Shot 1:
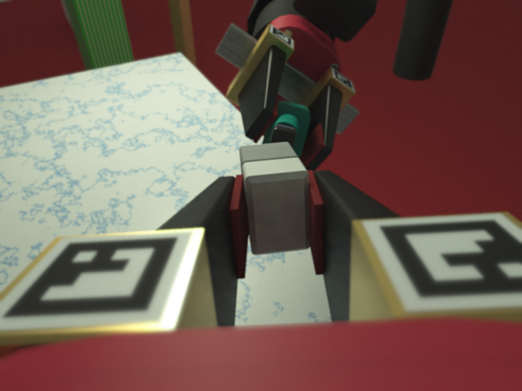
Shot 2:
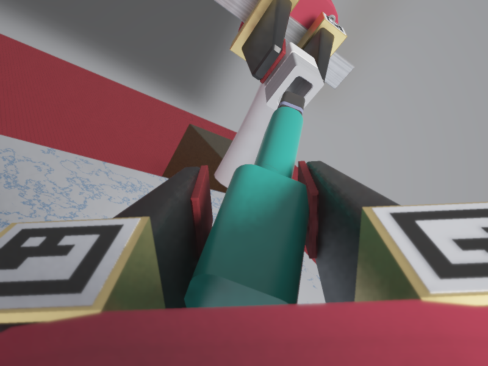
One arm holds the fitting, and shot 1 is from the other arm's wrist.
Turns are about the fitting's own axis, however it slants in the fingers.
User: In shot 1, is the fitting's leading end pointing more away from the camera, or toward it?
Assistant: Toward

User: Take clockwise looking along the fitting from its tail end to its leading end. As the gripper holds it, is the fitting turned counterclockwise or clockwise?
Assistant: Clockwise
